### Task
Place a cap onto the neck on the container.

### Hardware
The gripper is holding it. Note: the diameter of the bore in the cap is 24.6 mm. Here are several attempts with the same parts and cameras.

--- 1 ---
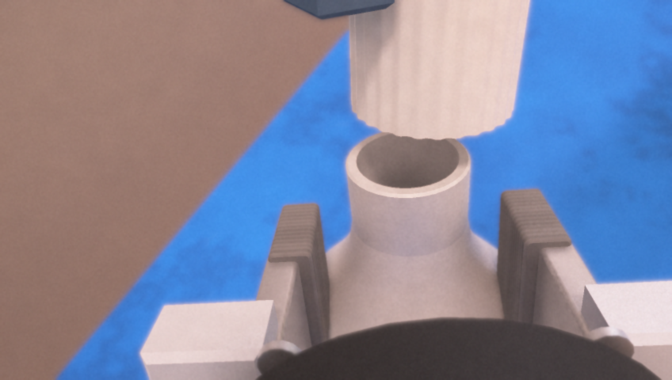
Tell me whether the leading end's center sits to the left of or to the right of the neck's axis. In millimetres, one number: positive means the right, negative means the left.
4
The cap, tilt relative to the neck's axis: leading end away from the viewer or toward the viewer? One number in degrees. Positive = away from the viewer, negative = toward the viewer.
-4
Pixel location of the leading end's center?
x=430, y=103
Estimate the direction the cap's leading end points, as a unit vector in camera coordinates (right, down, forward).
[0.04, 0.84, 0.54]

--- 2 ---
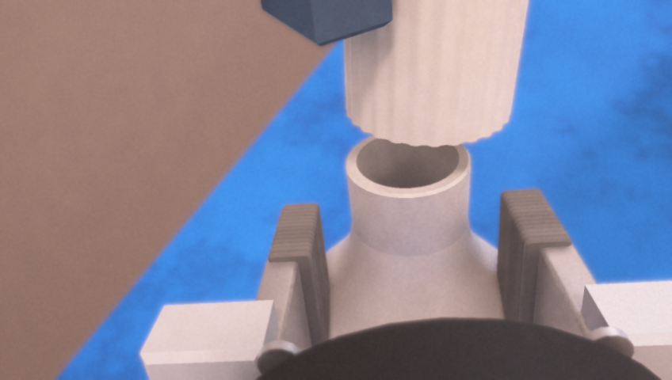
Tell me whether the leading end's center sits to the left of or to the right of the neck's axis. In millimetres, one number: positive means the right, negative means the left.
4
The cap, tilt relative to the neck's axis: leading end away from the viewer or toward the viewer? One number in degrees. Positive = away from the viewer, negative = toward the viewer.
-3
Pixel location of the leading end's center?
x=426, y=106
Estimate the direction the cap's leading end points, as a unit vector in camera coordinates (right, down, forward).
[0.04, 0.83, 0.56]
